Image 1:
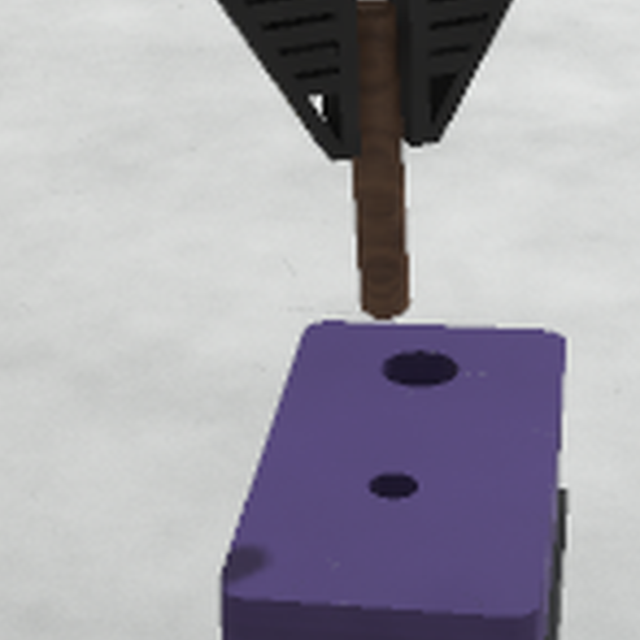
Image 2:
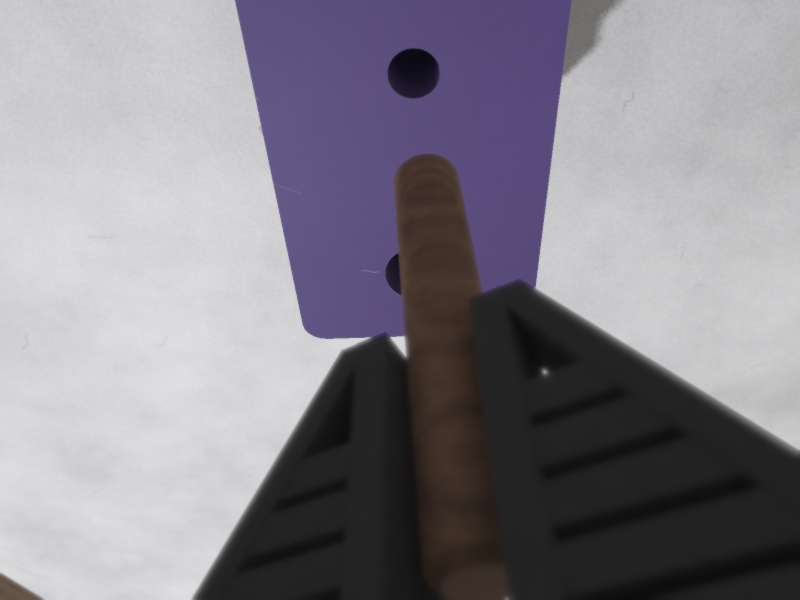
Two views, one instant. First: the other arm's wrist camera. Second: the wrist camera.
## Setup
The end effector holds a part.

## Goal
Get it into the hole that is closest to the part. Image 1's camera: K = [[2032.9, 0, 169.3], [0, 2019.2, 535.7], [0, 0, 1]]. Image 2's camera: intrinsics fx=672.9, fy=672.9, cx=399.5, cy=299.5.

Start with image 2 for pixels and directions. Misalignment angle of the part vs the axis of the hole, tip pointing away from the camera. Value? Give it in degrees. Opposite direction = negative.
1
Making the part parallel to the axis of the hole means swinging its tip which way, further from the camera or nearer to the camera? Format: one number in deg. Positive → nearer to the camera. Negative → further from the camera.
1
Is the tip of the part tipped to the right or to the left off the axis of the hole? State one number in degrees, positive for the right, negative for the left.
-3
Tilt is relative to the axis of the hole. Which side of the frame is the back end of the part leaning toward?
Right
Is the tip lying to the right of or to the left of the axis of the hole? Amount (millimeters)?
Right, 1 mm
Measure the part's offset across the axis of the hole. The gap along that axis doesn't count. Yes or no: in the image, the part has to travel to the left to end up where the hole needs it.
Yes
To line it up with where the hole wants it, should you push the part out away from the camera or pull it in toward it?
Push out
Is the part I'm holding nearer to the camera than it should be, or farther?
It's nearer than it should be.
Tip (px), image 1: (385, 311)
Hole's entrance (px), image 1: (393, 485)
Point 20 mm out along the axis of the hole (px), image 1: (393, 364)
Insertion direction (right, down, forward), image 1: [0.05, 0.84, 0.53]
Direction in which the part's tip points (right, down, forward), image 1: [0.11, 0.84, 0.54]
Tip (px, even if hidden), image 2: (425, 177)
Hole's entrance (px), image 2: (413, 74)
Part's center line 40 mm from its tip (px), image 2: (475, 527)
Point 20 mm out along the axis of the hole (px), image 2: (416, 149)
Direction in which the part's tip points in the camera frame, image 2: [-0.05, -0.67, 0.74]
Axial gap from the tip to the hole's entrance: 29 mm
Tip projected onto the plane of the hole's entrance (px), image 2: (419, 58)
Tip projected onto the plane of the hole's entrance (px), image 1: (385, 493)
